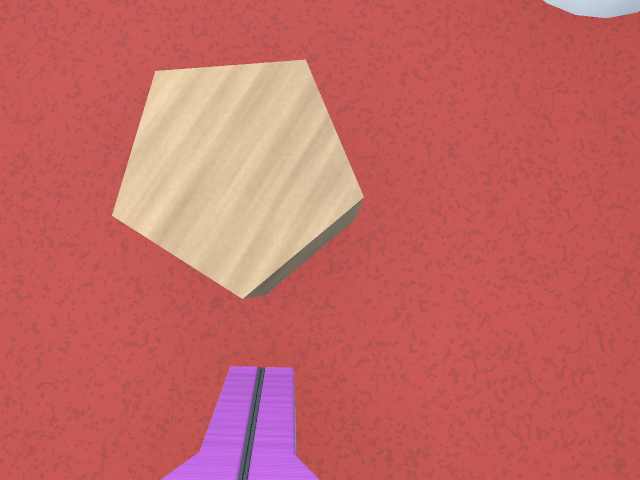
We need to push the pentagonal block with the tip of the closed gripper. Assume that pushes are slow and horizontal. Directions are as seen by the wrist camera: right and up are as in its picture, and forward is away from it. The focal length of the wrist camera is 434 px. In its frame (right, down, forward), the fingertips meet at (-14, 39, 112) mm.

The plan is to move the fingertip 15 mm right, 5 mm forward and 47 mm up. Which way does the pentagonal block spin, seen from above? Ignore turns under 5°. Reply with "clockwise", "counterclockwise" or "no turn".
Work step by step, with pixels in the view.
The push goes from (264, 391) to (321, 210).
In the view, it goes mostly up.
The center of mass is at (249, 184). Projected to the push's height, it's at (254, 191).
The push's line passes right of the center of mass.
Pushing up, right of the center of mass, turns it counterclockwise.
Answer: counterclockwise
